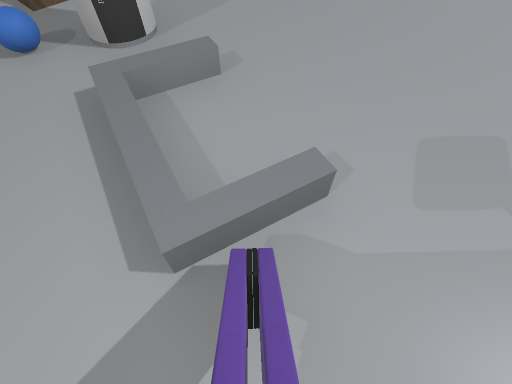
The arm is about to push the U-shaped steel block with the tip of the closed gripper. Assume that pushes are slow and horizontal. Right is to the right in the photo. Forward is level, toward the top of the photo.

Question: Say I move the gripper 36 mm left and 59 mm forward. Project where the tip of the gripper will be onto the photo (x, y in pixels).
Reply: (190, 171)

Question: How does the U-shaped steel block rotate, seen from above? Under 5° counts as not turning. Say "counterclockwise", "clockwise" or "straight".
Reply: straight

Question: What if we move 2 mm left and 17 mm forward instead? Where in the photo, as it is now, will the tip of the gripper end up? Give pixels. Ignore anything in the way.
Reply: (248, 238)

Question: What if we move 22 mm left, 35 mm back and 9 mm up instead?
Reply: (189, 362)

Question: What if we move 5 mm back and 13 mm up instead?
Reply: (252, 272)
